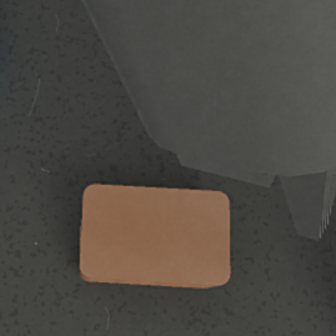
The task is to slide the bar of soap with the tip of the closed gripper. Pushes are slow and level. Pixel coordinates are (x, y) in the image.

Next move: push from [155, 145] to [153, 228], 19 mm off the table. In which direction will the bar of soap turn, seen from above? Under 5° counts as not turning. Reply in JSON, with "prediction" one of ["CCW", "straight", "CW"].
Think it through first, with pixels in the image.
In the image, it goes mostly down.
The center of mass is at [151, 237].
The push's line passes through the center of mass.
Pushing down, through the center of mass, slides it with almost no turn.
Answer: {"prediction": "straight"}
